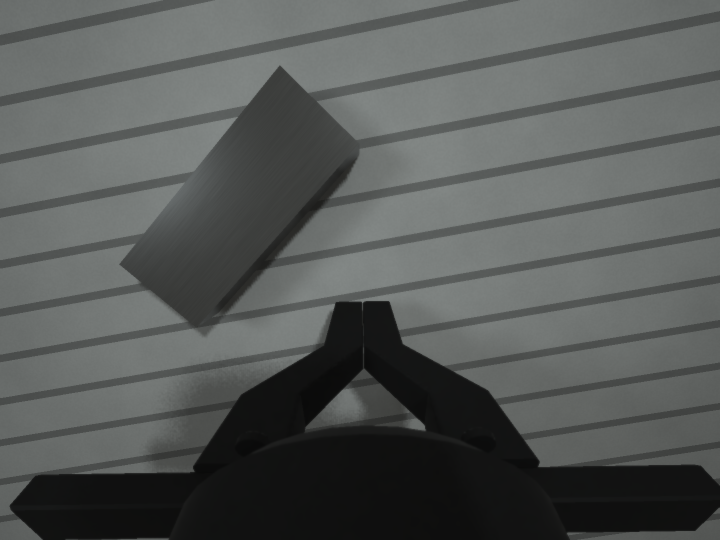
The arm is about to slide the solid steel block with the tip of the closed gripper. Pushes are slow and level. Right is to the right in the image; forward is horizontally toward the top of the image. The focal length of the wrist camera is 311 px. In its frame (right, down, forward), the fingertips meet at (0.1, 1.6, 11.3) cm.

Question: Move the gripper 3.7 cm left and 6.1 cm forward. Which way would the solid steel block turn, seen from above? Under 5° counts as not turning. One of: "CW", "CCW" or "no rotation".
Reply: CCW
